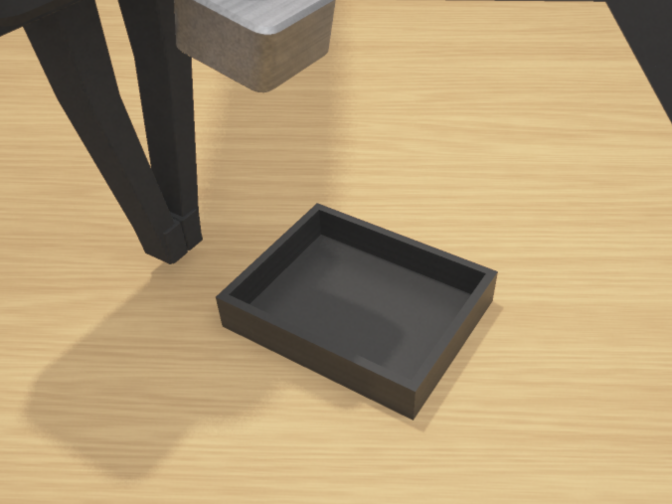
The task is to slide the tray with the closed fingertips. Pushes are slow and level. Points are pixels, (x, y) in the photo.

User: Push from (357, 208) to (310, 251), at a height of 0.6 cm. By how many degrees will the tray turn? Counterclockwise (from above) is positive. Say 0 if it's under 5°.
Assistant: 23
